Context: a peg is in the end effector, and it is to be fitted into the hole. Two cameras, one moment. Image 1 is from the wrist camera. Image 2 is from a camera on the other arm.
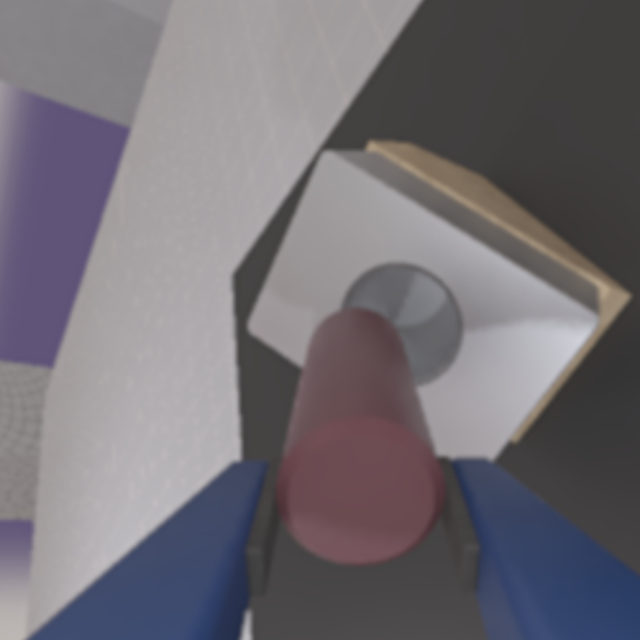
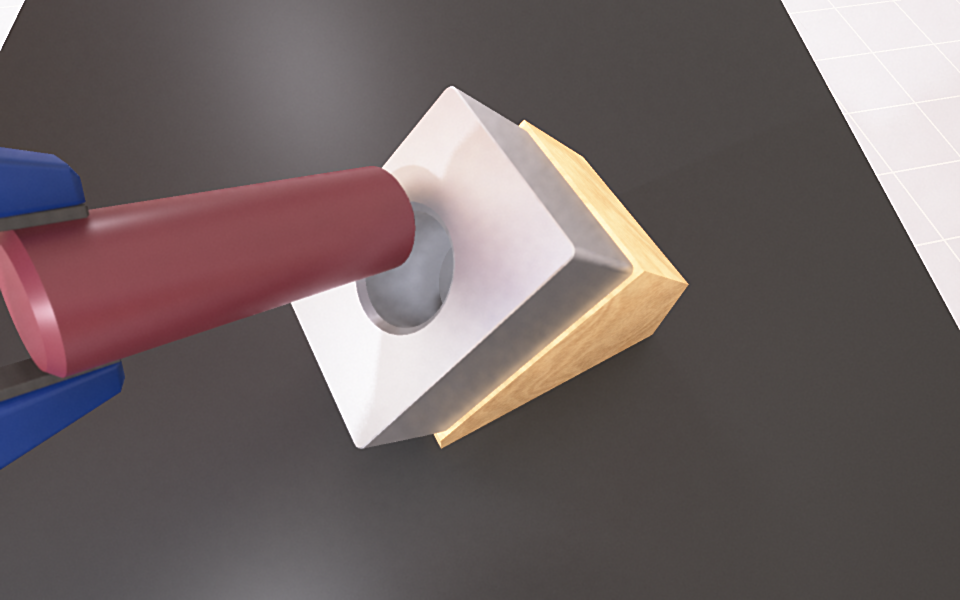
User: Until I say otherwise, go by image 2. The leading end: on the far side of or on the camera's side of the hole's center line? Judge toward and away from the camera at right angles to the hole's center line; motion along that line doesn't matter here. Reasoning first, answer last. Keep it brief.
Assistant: Image 2: leading end at (385, 217), hole at (401, 268)
Image 1: leading end at (355, 353), hole at (399, 327)
Let g be the gap along the axis, d the offset away from image 2's camera, and s the offset downward in image 2
s ≈ -12.4 mm
In image 2 it looks 6.3 mm out along the axis: 0.69 g + 0.72 d + 0.04 s = 6.3
In image 1 it looks -2.3 mm across the axis (down is positive): 0.84 d + 0.54 s = -2.3
Solving: g = 4.4 mm, d = 5.2 mm
=> Far side
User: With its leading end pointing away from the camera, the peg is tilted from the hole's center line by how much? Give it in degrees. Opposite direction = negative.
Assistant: -3
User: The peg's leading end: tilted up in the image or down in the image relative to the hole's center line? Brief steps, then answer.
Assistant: Leading end at (385, 217)
50 mm back along its center line: (195, 263)
If it were straight, that would be at (200, 170)
The difference has a component of 92.7 px down in the image
At about 5.05 px/mm, that's 92.7 / 5.05 = 18.4 mm
Its tail end leans asin(18.4 / 50) = 22° that way, so its leading end points up in the image
=> Up
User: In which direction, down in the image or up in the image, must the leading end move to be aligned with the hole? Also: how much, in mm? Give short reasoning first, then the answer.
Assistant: Leading end at (385, 217), hole at (401, 268)
Gap along the axis ≈ 4.5 mm
Pushed straight in, it lands at (396, 220)
Its miss has a component of 46.0 px up in the image
Scale that way ≈ 3.71 px/mm
Offset = 46.0 / 3.71 = 12.4 mm
=> Down, 12.4 mm
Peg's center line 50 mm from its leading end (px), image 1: (358, 425)
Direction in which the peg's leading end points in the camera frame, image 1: [-0.01, -0.34, 0.94]
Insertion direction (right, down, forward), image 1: [0.36, -0.33, 0.87]
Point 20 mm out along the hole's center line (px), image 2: (344, 259)
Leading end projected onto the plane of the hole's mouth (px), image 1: (361, 348)
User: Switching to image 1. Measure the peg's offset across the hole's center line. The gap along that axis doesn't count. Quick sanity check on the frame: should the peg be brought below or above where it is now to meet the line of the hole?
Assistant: Above
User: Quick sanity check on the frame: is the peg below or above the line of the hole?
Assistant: Below
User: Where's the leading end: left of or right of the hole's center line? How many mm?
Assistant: Left, 11.2 mm
